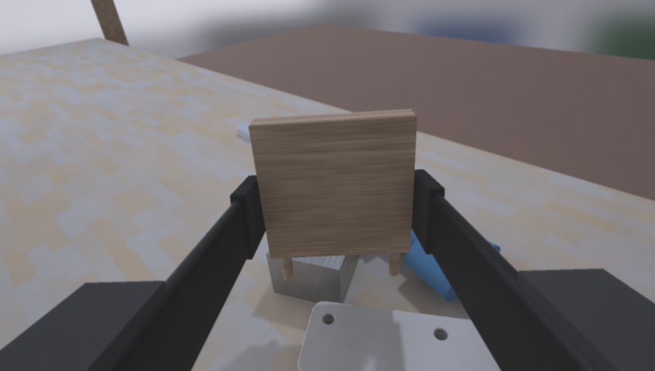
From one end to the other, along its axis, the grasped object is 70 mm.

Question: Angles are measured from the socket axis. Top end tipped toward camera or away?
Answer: away
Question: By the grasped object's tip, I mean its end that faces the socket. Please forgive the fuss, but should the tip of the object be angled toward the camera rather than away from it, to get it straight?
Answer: No
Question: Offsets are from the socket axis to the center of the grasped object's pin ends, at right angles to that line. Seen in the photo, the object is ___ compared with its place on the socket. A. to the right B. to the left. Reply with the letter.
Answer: B
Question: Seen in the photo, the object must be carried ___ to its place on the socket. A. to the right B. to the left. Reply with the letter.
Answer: A
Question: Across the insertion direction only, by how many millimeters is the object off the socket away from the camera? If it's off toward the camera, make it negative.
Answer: +16 mm
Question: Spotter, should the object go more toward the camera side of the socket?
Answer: Yes
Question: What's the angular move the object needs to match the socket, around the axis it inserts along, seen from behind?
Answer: 11 degrees clockwise
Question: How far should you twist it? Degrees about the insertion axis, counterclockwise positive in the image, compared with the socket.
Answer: -11
